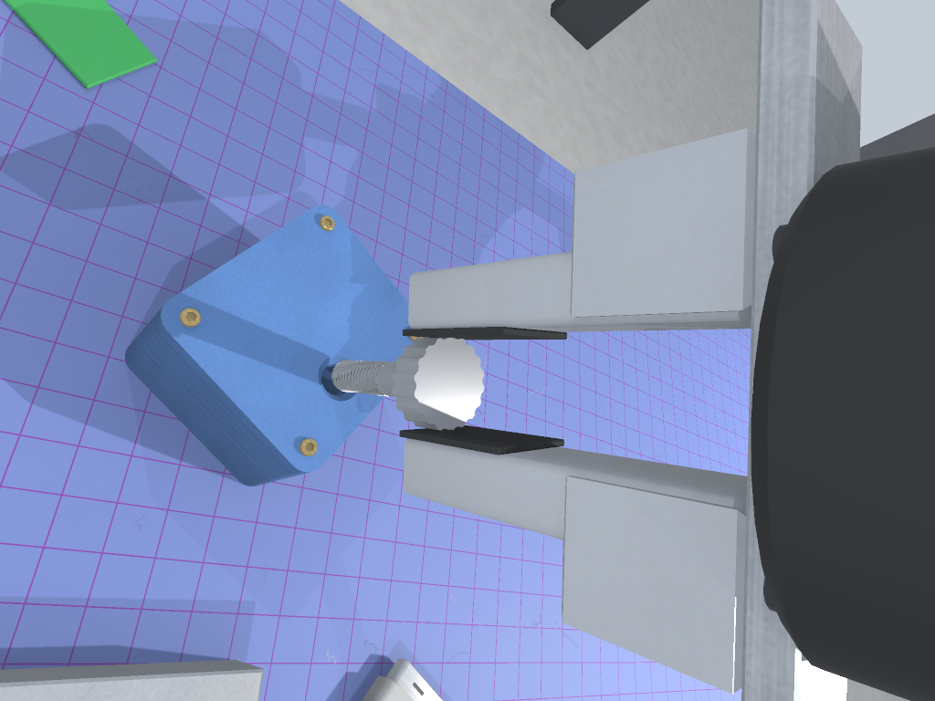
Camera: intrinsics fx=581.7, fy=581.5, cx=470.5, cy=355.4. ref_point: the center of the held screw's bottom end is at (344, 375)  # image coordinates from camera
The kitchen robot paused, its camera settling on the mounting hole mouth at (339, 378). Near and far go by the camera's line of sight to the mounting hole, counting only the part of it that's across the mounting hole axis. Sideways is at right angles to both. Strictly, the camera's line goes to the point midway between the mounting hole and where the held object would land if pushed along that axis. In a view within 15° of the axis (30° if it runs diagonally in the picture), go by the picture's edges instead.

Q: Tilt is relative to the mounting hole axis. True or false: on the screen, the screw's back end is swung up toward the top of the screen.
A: False
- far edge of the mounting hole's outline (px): (352, 372)
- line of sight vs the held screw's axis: 32°
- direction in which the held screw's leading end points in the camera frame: [-0.70, -0.02, 0.71]
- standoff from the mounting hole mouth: 2.6 mm
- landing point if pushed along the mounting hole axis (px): (339, 378)
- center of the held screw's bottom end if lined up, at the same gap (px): (344, 375)
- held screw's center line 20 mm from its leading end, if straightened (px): (389, 354)
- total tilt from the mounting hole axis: 16°
